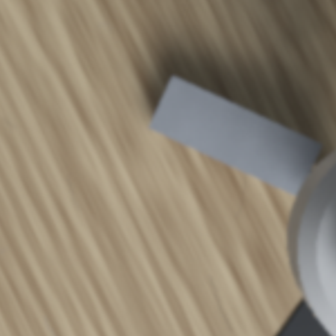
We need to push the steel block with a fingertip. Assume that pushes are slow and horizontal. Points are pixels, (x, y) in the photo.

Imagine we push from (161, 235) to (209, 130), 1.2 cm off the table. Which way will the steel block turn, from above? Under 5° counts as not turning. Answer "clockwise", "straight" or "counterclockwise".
clockwise
